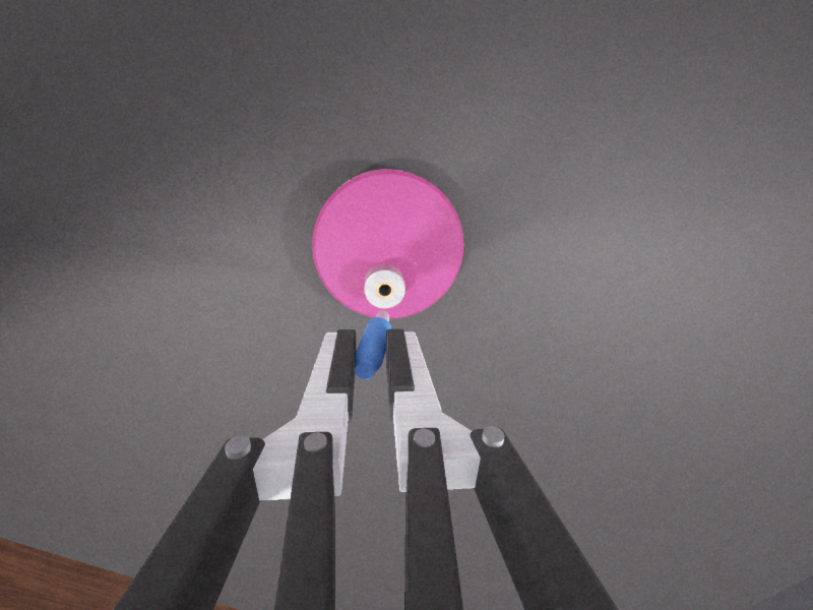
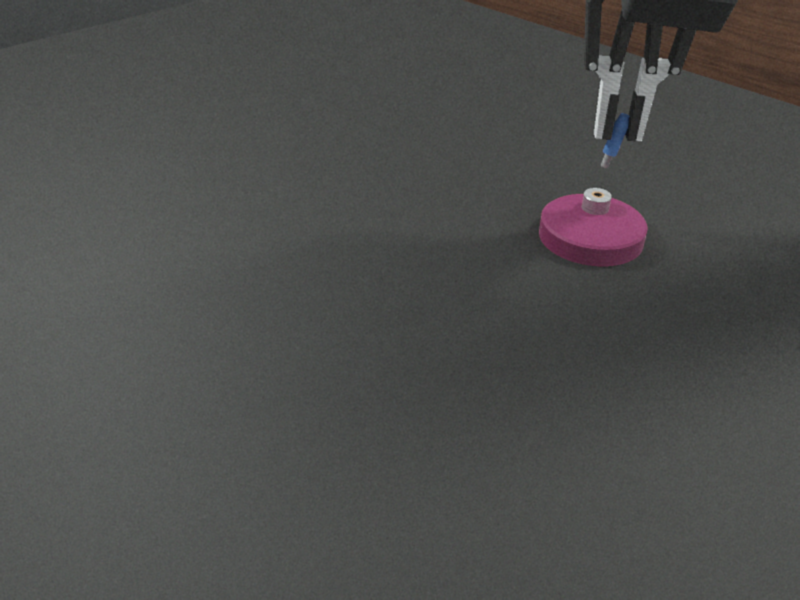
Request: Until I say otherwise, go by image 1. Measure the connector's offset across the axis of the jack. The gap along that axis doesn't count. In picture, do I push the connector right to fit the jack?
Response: Yes
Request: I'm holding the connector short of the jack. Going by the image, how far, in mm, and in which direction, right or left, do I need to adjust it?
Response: 1.7 mm, right
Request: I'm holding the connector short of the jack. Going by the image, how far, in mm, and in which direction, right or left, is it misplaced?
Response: 1.7 mm, left
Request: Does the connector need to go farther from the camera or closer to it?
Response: Closer to the camera, by 3.2 mm.
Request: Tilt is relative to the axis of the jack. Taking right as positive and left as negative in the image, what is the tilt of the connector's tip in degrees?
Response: 10°
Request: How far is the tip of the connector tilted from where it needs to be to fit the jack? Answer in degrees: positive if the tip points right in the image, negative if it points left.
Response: +10°
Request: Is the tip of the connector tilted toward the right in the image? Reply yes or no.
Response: yes
